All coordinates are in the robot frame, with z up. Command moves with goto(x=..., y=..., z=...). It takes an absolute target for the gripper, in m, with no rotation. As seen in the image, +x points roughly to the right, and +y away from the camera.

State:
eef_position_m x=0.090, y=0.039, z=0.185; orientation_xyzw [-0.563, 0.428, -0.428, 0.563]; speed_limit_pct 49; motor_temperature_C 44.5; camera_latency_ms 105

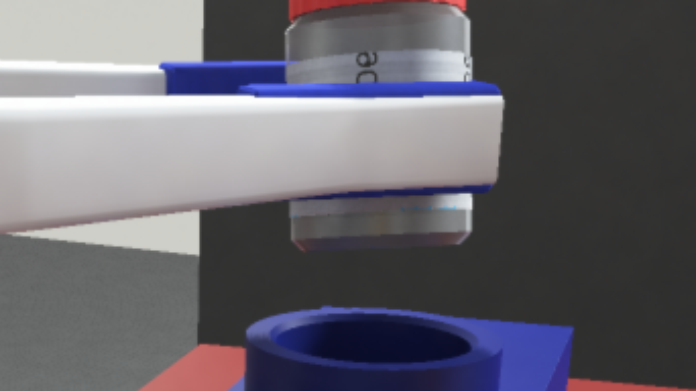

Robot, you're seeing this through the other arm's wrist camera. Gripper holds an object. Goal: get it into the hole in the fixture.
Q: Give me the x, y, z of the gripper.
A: x=0.090, y=0.039, z=0.185
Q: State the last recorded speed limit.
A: 49%
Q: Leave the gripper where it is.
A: goto(x=0.090, y=0.039, z=0.185)
